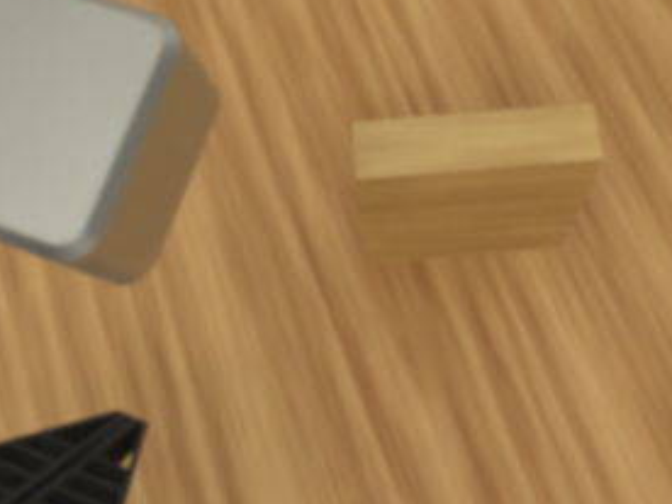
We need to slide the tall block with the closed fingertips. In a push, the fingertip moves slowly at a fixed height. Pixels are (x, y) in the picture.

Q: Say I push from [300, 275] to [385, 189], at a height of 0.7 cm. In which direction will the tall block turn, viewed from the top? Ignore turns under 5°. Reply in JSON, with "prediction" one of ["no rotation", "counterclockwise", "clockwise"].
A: {"prediction": "clockwise"}
